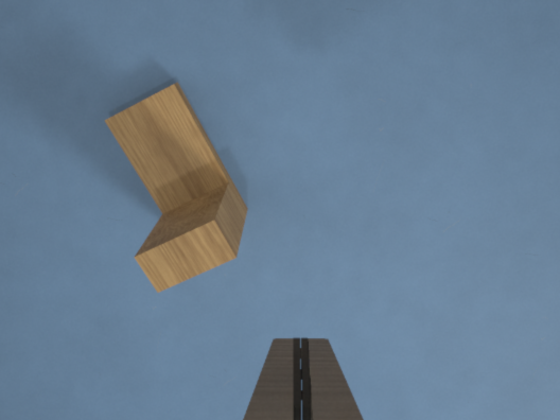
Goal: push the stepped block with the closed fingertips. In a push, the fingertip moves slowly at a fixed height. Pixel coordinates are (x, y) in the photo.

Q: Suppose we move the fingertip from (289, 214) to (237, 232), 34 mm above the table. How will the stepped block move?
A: It slides, and turns clockwise by about 15° (seen from above).
